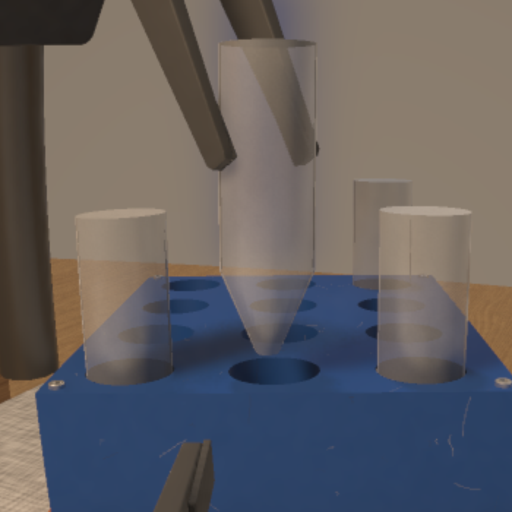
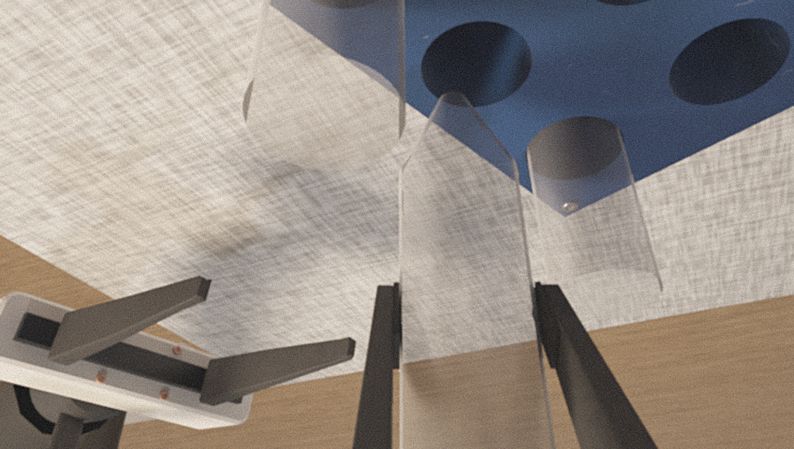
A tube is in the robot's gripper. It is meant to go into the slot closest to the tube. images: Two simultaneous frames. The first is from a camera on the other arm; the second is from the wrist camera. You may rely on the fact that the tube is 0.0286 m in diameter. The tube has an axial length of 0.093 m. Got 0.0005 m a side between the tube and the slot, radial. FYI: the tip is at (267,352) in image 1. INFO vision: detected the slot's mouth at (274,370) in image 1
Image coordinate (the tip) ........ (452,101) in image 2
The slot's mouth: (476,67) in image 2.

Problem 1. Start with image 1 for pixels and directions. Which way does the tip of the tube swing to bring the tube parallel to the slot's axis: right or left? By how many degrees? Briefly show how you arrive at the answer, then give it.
Tip at (267,352)
50 mm back along its center line: (267,189)
If it were straight, that would be at (265,189)
The difference has a component of 1.9 px right
At about 3.39 px/mm, that's 1.9 / 3.39 = 0.6 mm
Its rear end leans asin(0.6 / 50) = 1° that way, so its tip points left
Final answer: right, 1 deg

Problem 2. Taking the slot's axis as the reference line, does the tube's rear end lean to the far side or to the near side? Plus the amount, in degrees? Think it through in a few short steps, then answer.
If it were straight, the tube would be seen about 74° from end-on
It's seen about 73° from end-on
Its rear end leans 74 - 73 = 1° to the near side, so its tip points to the far side
Final answer: near side, 1 deg

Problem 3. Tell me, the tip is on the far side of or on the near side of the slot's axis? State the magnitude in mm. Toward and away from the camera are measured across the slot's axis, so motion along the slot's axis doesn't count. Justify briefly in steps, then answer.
Image 1: tip at (267,352), slot at (274,370)
Image 2: tip at (452,101), slot at (476,67)
Let g be the gap along the axis, d the offset away from image 1's camera, and s the offset to the right in image 1
s ≈ -1.9 mm
In image 1 it looks 5.7 mm out along the axis: 0.95 g + 0.3 d = 5.7
In image 2 it looks -7.1 mm across the axis (right is positive): 0.79 d + 0.61 s = -7.1
Solving: g = 8.4 mm, d = -7.5 mm
Final answer: near side, 7.5 mm

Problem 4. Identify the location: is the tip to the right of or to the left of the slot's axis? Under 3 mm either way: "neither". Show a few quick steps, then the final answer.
Tip at (267,352), slot at (274,370)
Gap along the axis ≈ 8.3 mm
Pushed straight in, it lands at (268,377)
Its miss has a component of 6.1 px left
Scale that way ≈ 3.16 px/mm
Offset = 6.1 / 3.16 = 1.9 mm
Final answer: neither
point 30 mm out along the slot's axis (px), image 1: (272,278)
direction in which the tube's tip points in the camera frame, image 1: [-0.01, 0.95, 0.31]
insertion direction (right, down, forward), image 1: [0.00, 0.96, 0.29]
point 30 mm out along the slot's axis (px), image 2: (485,152)
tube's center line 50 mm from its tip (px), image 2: (464,264)
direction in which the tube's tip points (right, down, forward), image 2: [0.00, -0.83, 0.56]
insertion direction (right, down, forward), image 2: [0.00, -0.82, 0.57]
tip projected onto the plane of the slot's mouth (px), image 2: (451,79)
